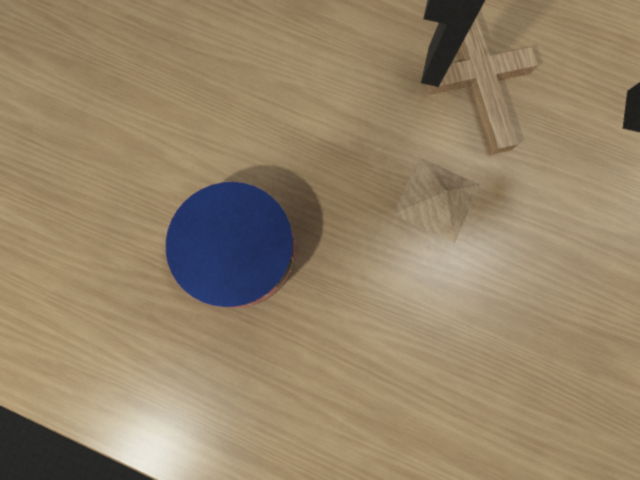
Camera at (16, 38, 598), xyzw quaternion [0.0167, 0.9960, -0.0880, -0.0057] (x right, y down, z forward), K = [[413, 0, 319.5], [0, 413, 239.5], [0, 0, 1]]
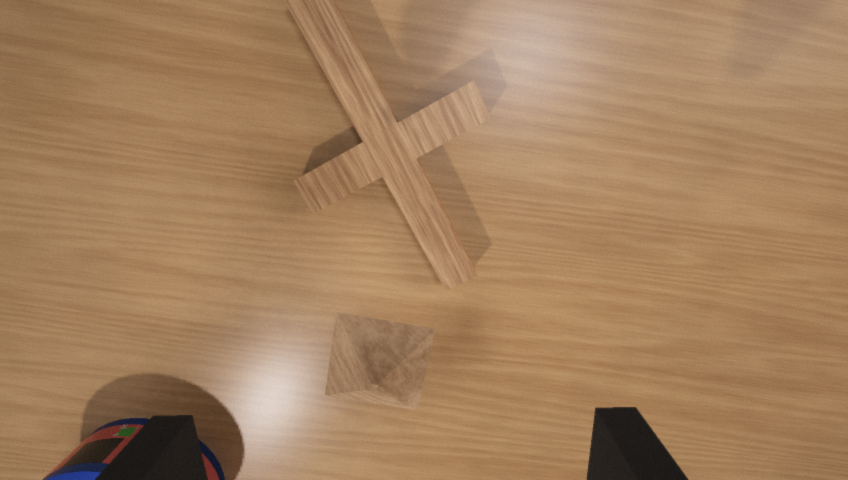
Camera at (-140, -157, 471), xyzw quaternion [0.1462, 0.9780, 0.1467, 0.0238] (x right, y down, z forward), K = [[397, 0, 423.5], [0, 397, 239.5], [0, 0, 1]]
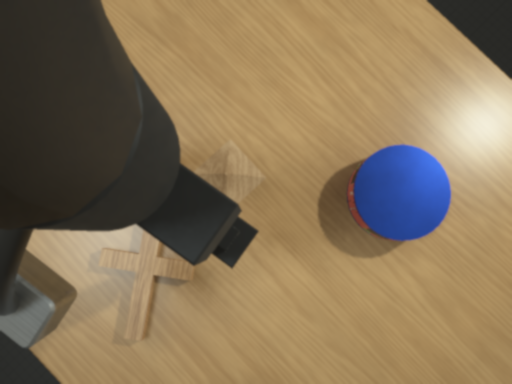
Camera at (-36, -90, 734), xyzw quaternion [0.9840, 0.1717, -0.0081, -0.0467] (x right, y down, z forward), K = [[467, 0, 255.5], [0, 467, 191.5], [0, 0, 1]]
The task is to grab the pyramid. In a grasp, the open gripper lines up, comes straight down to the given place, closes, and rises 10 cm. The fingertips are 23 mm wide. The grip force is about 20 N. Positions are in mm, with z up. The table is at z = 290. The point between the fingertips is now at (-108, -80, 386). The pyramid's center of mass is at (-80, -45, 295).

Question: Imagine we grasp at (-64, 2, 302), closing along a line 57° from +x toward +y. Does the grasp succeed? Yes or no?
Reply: No
